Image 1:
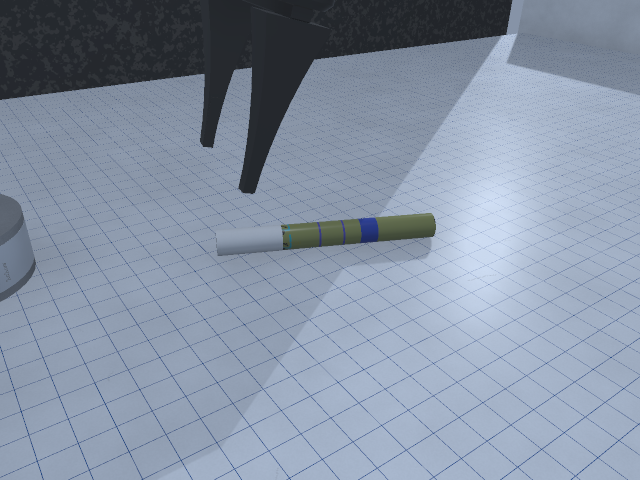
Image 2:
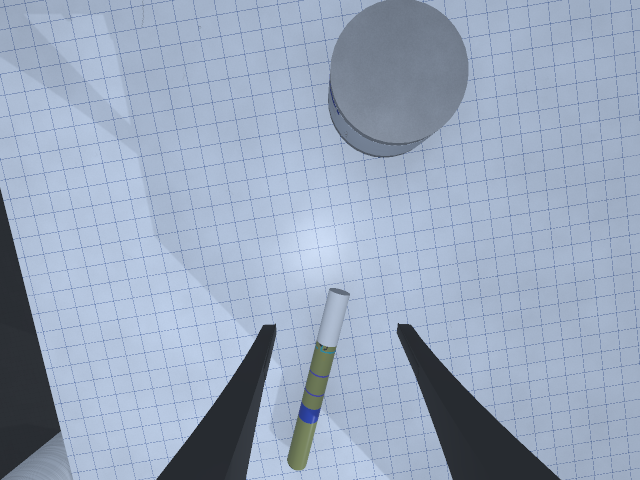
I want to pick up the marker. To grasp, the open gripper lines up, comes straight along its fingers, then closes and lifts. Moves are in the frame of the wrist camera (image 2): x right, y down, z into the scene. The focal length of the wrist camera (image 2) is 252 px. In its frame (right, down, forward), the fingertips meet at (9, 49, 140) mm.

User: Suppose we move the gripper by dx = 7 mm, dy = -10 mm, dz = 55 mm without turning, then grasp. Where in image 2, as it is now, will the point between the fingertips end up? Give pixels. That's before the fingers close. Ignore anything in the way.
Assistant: (340, 290)

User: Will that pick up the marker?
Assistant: Yes
